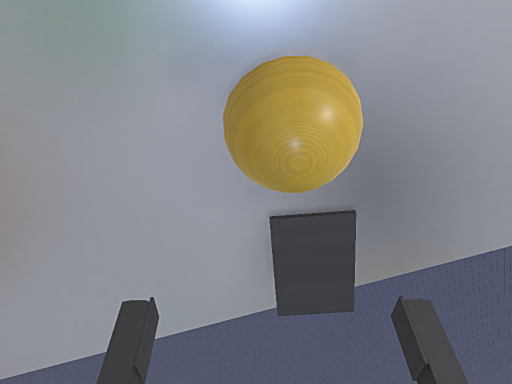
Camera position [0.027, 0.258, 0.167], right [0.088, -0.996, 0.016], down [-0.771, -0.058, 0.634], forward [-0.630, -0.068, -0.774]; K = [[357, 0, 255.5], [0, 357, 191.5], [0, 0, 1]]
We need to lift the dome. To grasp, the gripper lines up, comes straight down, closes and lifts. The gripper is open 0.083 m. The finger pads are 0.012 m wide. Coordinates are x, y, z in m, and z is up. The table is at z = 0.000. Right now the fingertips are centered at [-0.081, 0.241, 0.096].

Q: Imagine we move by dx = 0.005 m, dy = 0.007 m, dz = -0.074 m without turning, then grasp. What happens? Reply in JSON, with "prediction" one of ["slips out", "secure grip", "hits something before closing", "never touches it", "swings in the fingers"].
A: {"prediction": "hits something before closing"}

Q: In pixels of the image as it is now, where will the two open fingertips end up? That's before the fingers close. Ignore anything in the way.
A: [170, 169] and [336, 169]

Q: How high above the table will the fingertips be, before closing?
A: 0.021 m
